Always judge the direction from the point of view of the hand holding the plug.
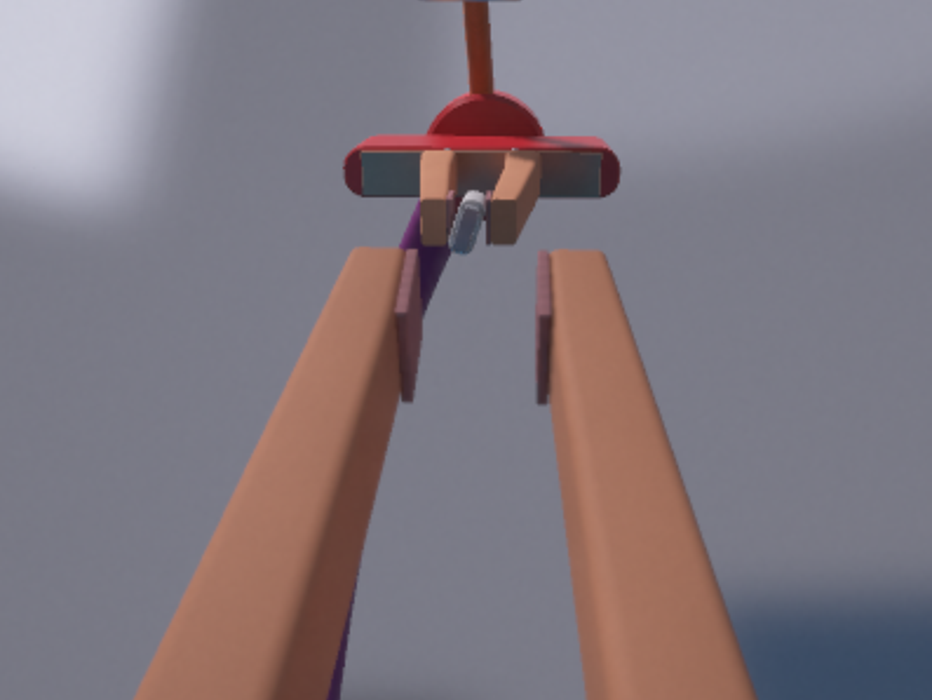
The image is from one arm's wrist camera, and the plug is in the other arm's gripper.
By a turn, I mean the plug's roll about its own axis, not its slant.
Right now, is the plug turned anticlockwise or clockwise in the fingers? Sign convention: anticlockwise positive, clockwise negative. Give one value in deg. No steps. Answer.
18.0

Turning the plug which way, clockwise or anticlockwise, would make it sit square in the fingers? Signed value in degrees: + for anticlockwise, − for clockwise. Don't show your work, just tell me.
-18.0
